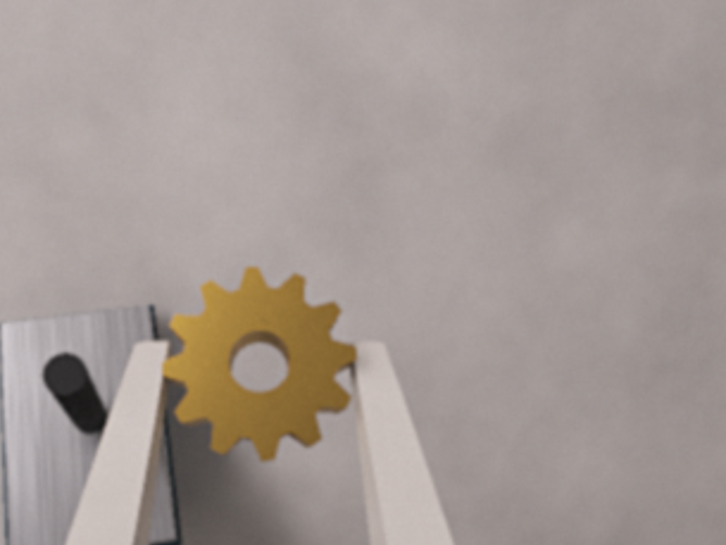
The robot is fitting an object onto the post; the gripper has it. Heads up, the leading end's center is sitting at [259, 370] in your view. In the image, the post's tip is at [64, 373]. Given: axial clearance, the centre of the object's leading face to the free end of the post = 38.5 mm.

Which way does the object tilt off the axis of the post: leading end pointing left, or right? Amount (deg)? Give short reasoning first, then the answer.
Leading end at [259, 370]
10 mm back along its center line: [259, 363]
If it were straight, that would be at [265, 356]
The difference has a component of 5.6 px left
At about 5.44 px/mm, that's 5.6 / 5.44 = 1.0 mm
Its rear end leans asin(1.0 / 10) = 6° that way, so its leading end points right
Answer: right, 6°
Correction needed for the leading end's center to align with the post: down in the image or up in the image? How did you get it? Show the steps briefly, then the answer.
Leading end at [259, 370], post at [64, 373]
Gap along the axis ≈ 38.5 mm
Pushed straight on, it lands at [243, 411]
Its miss has a component of 33.7 px down in the image
Scale that way ≈ 3.99 px/mm
Offset = 33.7 / 3.99 = 8.4 mm
Answer: up
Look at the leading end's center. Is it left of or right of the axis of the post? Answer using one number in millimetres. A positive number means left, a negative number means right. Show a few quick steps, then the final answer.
Leading end at [259, 370], post at [64, 373]
Gap along the axis ≈ 38.5 mm
Pushed straight on, it lands at [243, 411]
Its miss has a component of 180.7 px right
Scale that way ≈ 4.1 px/mm
Offset = 180.7 / 4.1 = 44.1 mm
Answer: -44.1
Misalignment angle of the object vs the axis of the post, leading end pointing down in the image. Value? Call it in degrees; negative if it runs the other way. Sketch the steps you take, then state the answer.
Leading end at [259, 370]
10 mm back along its center line: [259, 363]
If it were straight, that would be at [265, 356]
The difference has a component of 7.4 px down in the image
At about 5.28 px/mm, that's 7.4 / 5.28 = 1.4 mm
Its rear end leans asin(1.4 / 10) = 8° that way, so its leading end points up in the image
Answer: -8
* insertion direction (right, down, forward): [-0.10, 0.37, 0.92]
